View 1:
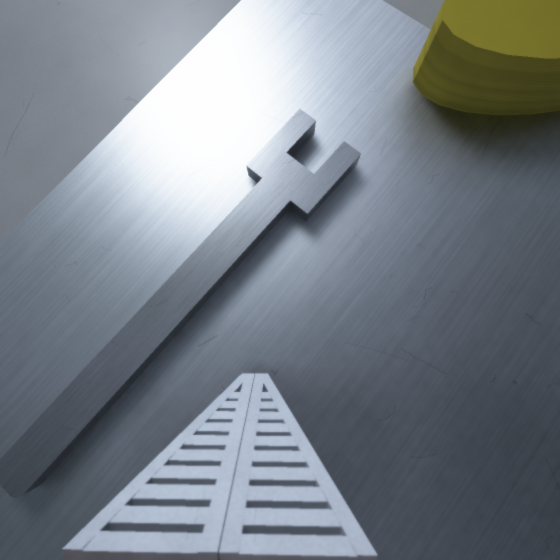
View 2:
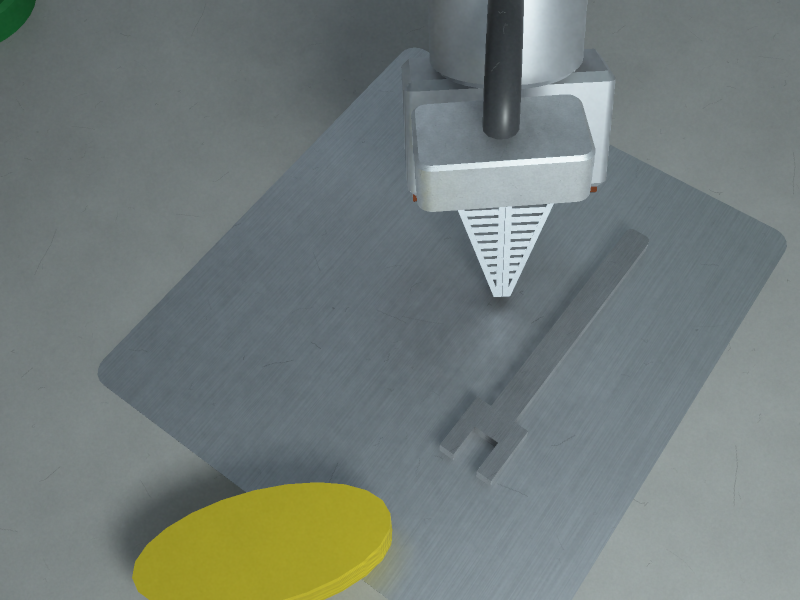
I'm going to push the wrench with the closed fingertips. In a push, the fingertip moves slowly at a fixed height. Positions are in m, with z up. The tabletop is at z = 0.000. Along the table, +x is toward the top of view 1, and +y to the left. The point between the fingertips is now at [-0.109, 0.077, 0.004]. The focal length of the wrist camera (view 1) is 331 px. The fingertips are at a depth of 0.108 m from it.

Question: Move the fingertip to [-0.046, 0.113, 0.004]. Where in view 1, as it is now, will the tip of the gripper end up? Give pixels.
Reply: [158, 216]

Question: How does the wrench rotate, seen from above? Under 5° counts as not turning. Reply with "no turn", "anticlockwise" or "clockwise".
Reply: clockwise
